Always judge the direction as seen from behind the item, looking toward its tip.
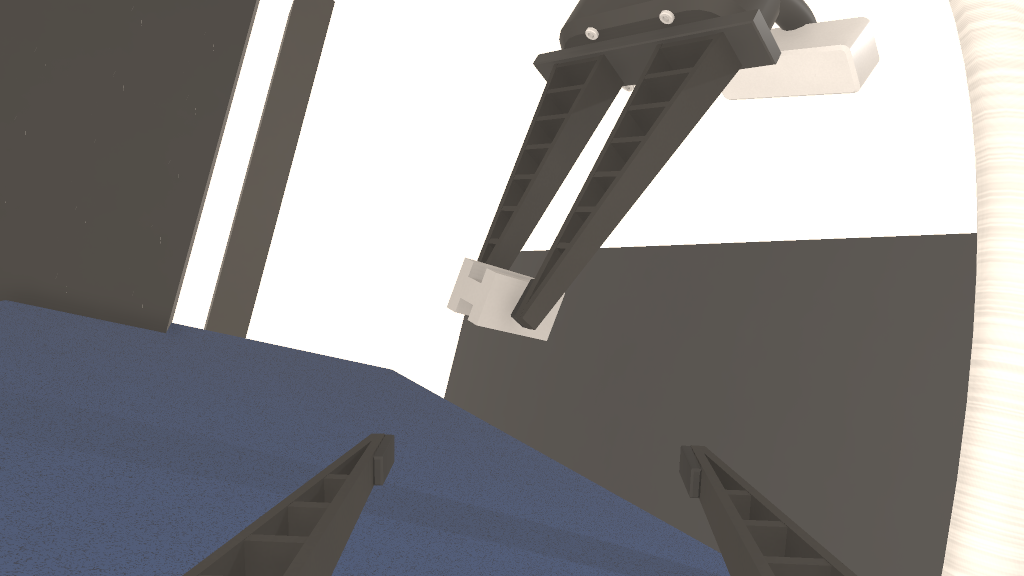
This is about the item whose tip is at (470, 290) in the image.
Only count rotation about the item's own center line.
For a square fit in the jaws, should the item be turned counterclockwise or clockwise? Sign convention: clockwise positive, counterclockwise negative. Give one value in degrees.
13
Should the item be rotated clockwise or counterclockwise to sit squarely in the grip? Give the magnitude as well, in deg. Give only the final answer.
Clockwise, 13°
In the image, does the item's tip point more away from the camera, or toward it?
Toward
